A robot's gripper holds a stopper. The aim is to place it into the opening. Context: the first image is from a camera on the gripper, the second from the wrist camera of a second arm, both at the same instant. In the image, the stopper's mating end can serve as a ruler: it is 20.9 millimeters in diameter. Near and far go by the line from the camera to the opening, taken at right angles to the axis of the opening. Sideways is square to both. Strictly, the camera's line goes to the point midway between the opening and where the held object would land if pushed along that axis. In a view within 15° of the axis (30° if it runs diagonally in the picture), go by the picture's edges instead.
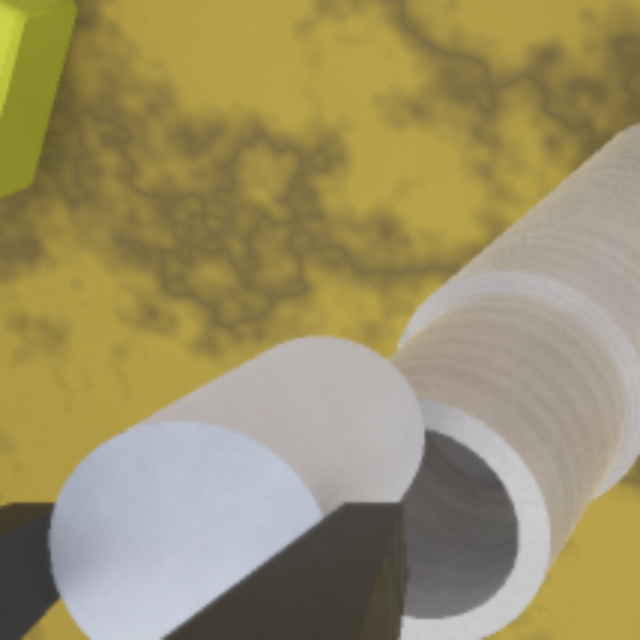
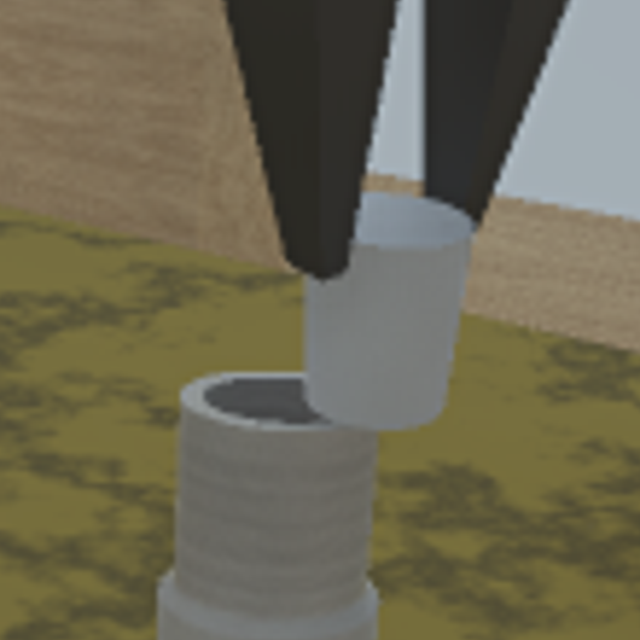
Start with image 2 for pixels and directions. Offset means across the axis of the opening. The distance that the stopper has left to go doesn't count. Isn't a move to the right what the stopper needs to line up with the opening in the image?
No
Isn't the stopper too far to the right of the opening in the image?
Yes
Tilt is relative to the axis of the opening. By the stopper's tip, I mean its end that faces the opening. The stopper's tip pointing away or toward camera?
away
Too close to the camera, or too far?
Too close.
